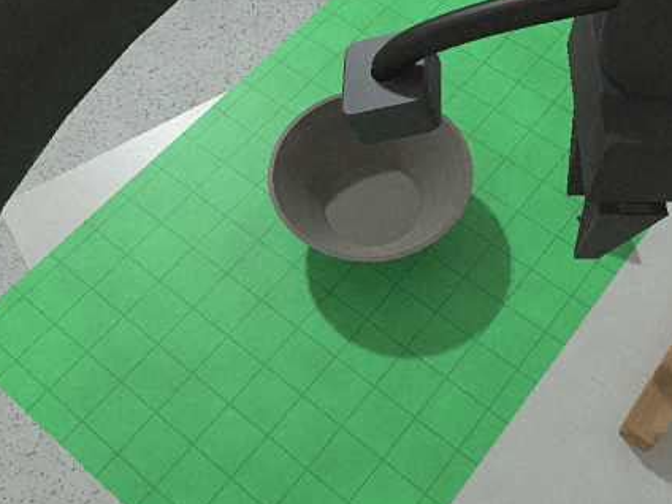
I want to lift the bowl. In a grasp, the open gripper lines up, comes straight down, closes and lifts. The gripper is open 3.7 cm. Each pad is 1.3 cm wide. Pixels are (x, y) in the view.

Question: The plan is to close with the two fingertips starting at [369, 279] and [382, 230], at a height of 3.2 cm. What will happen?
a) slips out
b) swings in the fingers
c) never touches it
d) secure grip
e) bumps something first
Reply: b
